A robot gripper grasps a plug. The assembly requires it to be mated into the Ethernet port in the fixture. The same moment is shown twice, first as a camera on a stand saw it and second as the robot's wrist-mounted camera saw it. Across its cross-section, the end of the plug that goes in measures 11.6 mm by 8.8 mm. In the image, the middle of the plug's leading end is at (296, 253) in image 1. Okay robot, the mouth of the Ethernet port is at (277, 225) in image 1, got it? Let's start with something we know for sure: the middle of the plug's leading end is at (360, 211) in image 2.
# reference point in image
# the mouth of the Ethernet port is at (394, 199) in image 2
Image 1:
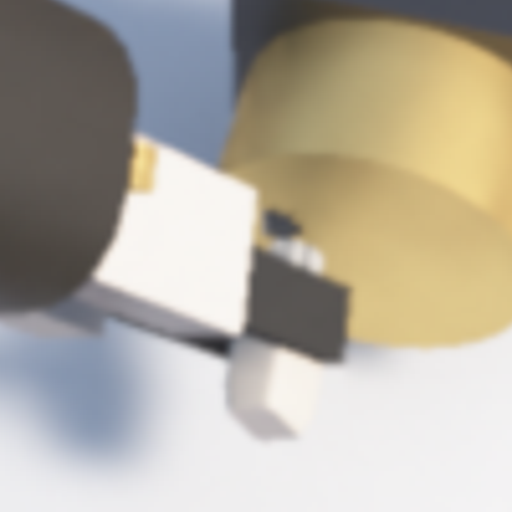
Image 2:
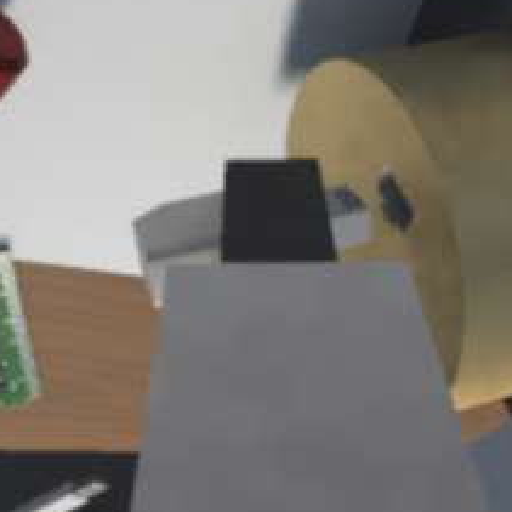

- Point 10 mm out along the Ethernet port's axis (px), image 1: (265, 262)
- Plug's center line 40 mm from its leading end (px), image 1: (266, 415)
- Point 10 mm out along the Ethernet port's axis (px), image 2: (345, 210)
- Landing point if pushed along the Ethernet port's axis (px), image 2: (381, 206)
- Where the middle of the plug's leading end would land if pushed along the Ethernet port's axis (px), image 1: (301, 236)
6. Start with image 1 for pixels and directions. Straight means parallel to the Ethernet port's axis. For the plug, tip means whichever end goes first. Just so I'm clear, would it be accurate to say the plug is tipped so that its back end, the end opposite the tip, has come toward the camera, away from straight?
No
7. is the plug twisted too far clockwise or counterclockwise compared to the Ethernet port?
counterclockwise
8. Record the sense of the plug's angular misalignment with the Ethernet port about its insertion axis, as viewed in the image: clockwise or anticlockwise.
anticlockwise
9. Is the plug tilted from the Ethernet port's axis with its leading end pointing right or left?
Left
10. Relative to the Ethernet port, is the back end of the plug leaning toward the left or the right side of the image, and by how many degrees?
Toward the right side, 6 degrees
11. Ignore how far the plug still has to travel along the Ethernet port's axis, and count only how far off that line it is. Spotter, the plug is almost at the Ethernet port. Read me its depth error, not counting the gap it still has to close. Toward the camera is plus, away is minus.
-1.5 mm
